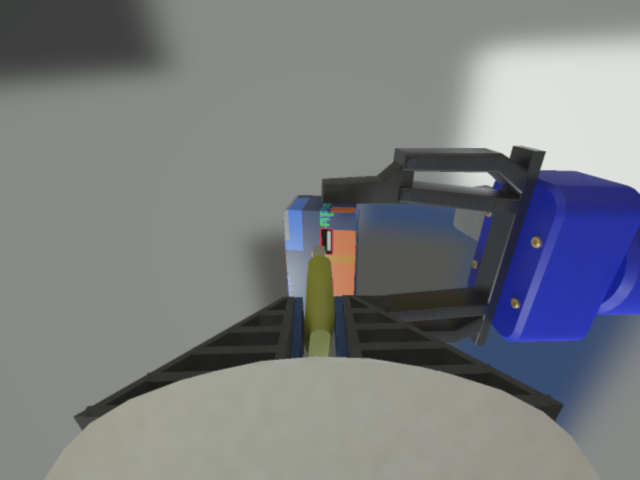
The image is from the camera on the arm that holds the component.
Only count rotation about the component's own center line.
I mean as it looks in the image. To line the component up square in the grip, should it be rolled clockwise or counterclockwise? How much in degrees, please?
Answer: 5.9 deg counterclockwise
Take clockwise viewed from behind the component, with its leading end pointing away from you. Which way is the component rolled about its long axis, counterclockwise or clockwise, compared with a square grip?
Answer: clockwise
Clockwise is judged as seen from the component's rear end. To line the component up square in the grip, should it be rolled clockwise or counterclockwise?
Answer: counterclockwise
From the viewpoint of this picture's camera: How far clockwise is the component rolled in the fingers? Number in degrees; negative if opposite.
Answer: 5.9
